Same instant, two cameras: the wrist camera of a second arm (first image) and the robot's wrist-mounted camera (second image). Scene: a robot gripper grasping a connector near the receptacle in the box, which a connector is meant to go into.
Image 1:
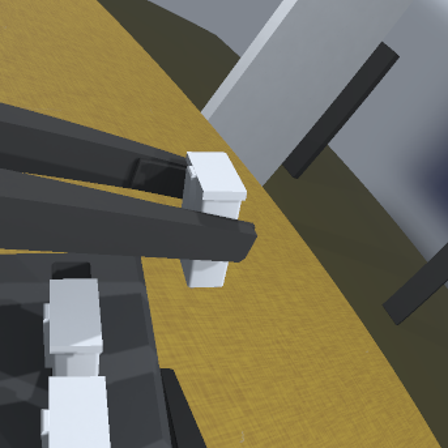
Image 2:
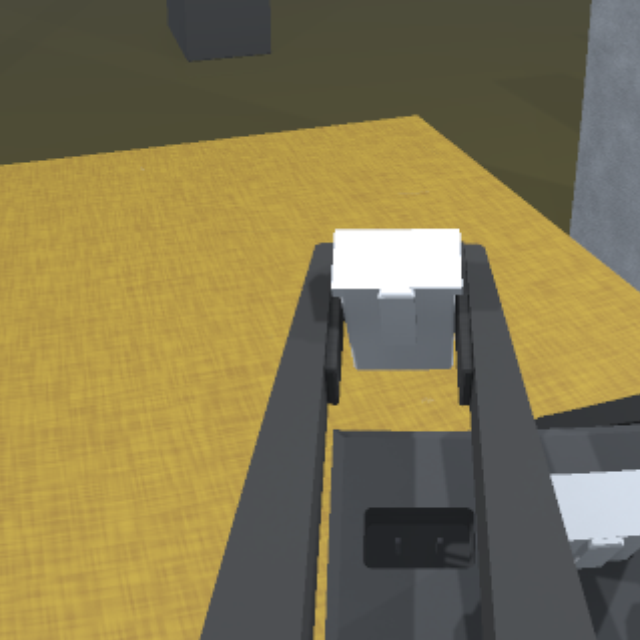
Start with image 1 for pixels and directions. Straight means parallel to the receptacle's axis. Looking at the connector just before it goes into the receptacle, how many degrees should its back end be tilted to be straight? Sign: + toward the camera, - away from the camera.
+2°

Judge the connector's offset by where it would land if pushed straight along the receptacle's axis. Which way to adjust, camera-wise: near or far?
Near.

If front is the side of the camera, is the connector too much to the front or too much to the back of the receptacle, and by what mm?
Too much to the back, 7.9 mm.

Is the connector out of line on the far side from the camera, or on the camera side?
On the far side from the camera, 7.9 mm.

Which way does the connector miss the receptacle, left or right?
right
